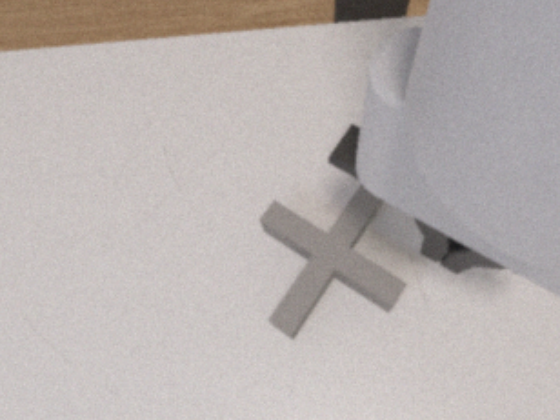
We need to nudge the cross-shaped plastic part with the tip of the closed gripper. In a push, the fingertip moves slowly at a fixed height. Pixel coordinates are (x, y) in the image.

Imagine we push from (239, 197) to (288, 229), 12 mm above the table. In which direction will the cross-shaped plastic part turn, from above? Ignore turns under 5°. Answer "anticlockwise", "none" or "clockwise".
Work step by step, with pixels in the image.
In the image, it goes mostly right.
The center of mass is at (330, 256).
The push's line passes through the center of mass.
Pushing right, through the center of mass, slides it with almost no turn.
Answer: none
